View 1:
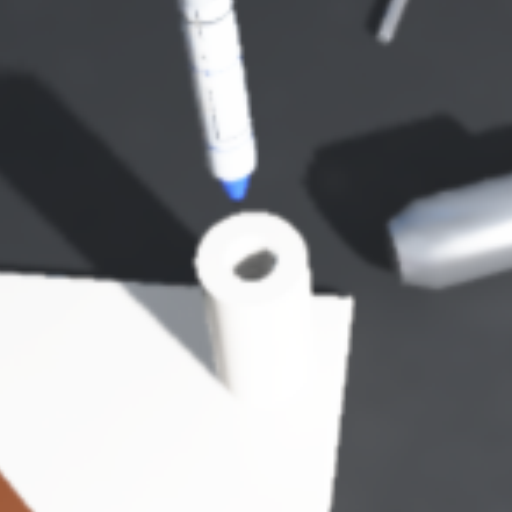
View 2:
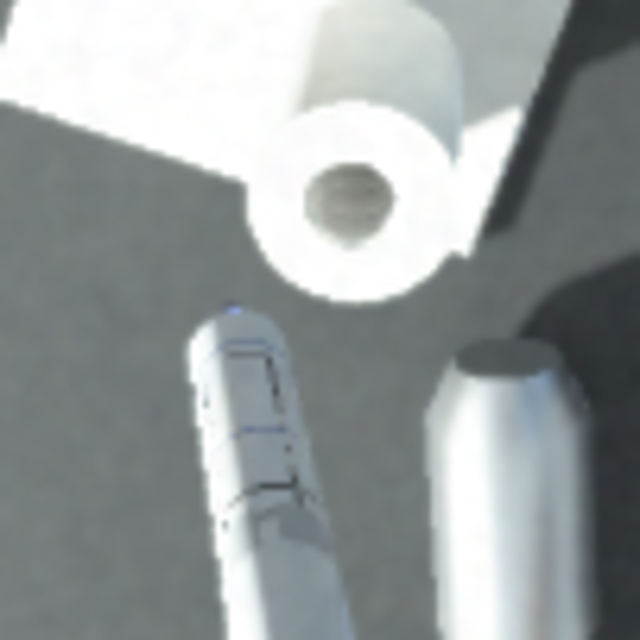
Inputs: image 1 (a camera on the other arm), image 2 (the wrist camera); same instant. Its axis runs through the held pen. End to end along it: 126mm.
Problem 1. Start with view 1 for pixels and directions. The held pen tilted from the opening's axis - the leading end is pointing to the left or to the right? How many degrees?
right, 1°

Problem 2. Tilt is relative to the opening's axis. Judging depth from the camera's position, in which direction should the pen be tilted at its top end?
Toward the camera's position

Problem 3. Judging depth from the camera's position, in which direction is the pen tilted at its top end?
Away from the camera's position

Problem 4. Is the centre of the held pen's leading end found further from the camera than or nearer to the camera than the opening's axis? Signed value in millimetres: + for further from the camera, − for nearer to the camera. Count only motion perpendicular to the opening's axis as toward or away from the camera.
-9.1

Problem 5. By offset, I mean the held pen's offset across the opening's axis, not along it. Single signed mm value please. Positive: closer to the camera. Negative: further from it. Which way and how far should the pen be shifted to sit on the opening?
-9.1

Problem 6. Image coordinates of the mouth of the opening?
x=251, y=259

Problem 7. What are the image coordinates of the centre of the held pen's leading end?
x=238, y=204

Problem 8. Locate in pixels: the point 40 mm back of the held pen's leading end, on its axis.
x=207, y=15

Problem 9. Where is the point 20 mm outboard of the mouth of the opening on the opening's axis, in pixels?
x=243, y=196

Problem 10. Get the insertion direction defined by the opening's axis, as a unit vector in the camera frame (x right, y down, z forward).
[0.03, 0.38, 0.93]

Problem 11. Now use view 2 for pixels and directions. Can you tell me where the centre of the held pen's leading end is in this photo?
x=230, y=307

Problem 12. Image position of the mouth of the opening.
x=354, y=203

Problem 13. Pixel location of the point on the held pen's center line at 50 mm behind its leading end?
x=284, y=591

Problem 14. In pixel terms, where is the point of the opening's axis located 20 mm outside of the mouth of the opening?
x=343, y=281

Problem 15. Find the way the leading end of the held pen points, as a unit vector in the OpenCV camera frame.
[-0.15, -0.40, 0.91]

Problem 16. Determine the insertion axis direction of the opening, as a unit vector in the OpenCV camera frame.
[0.01, -0.40, 0.92]

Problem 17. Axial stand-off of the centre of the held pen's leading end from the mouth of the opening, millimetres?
31.1 mm

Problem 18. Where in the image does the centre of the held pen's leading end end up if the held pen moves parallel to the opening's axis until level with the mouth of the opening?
x=260, y=183

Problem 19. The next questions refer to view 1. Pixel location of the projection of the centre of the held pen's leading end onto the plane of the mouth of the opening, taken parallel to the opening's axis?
x=251, y=302
